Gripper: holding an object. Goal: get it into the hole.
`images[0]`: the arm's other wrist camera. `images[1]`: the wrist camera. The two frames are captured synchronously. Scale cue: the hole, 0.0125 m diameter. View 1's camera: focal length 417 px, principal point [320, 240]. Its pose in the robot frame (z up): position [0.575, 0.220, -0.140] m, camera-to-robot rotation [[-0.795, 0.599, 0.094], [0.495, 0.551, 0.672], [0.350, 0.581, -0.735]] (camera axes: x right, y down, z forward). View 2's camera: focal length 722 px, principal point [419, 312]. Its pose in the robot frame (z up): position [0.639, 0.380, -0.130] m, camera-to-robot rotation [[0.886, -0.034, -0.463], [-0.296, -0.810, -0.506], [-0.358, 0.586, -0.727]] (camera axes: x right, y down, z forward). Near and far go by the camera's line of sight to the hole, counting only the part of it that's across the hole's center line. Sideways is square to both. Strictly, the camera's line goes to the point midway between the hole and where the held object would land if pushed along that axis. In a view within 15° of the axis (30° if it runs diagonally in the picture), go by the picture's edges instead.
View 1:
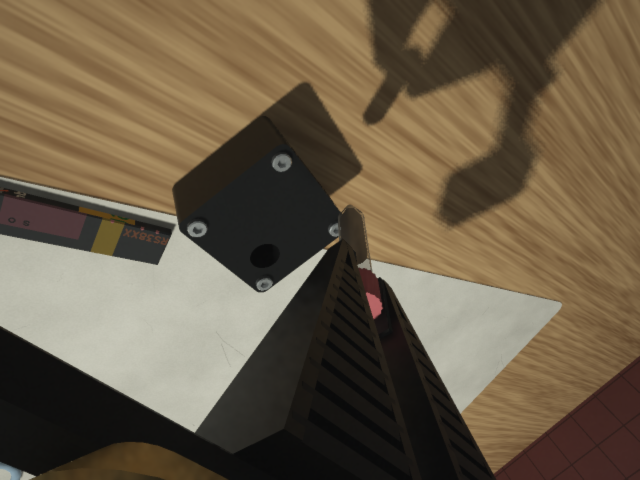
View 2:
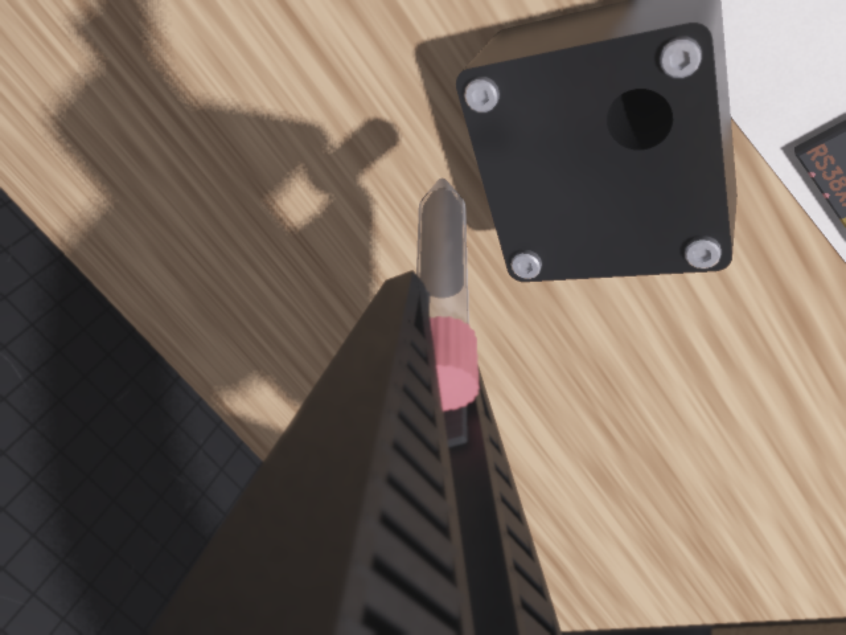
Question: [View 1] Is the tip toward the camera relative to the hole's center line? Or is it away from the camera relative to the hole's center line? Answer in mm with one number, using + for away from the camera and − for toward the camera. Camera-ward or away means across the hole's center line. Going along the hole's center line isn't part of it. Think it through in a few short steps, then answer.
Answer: View 1: tip at [349, 207], hole at [265, 256]
View 2: tip at [442, 182], hole at [639, 120]
Let g be the gap along the axis, d the offset away from view 1's camera, and s the offset to the right in view 1
s ≈ 38.2 mm
In view 1 it looks -4.8 mm out along the axis: 0.66 g + 0.74 d - 0.13 s = -4.8
In view 2 it looks 22.4 mm out along the axis: 0.39 g - 0.88 d + 0.25 s = 22.4
Solving: g = 11.1 mm, d = -9.7 mm
Answer: -9.7
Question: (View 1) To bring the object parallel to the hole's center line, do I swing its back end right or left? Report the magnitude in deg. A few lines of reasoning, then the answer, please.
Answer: Tip at [349, 207]
20 mm back along its center line: [352, 237]
If it were straight, that would be at [373, 237]
The difference has a component of 18.1 px left
At about 2.95 px/mm, that's 18.1 / 2.95 = 6.1 mm
Its back end leans asin(6.1 / 20) = 18° that way, so its tip points right
Answer: right, 18 degrees
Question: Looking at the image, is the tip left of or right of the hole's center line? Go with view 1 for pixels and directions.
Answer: right
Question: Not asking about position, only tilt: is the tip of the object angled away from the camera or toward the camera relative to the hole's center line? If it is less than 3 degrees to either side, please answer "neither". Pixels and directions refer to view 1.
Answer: away
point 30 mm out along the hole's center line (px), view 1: [286, 307]
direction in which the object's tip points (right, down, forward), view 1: [0.01, -0.57, 0.82]
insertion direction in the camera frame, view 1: [-0.35, -0.58, 0.73]
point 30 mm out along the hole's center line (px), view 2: [614, 192]
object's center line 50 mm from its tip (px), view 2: [441, 369]
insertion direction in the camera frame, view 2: [0.36, -0.59, 0.73]
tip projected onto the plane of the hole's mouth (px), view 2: [458, 160]
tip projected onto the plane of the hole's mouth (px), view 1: [338, 192]
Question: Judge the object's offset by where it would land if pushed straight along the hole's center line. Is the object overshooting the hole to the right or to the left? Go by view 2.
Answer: left
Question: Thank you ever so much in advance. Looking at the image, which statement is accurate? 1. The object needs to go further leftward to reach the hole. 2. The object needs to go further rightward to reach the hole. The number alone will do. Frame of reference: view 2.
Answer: 2
